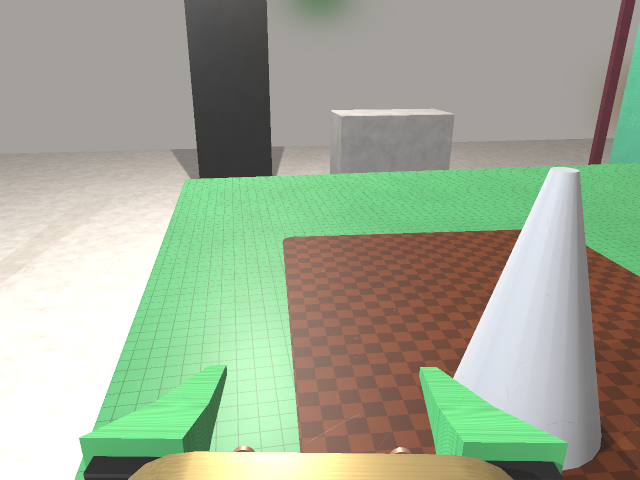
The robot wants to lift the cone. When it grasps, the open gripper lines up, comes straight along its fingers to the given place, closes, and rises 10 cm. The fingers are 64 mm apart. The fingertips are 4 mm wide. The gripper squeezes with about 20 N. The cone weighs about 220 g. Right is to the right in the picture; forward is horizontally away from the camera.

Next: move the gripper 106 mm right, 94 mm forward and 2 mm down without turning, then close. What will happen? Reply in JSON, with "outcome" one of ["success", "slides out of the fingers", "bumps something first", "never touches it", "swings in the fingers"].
{"outcome": "success"}

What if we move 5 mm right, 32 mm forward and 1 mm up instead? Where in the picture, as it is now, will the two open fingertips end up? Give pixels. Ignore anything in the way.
[253, 316] and [416, 318]

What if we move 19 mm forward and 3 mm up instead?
[235, 329] and [410, 330]

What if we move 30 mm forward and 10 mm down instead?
[242, 343] and [402, 344]

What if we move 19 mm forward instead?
[236, 337] and [409, 338]
